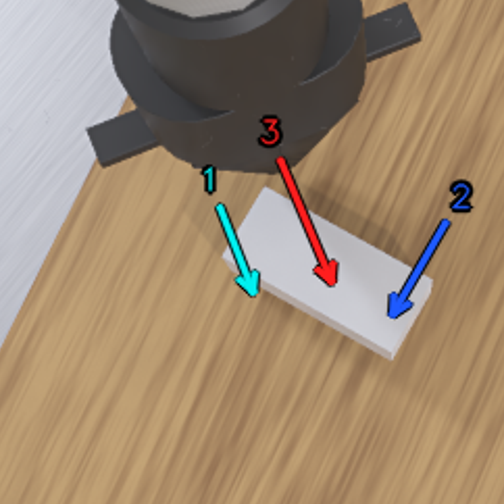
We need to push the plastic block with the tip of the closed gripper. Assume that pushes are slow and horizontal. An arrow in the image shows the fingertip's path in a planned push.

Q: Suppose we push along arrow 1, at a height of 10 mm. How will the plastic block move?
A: It slides, and turns counterclockwise by about 25° (seen from above).
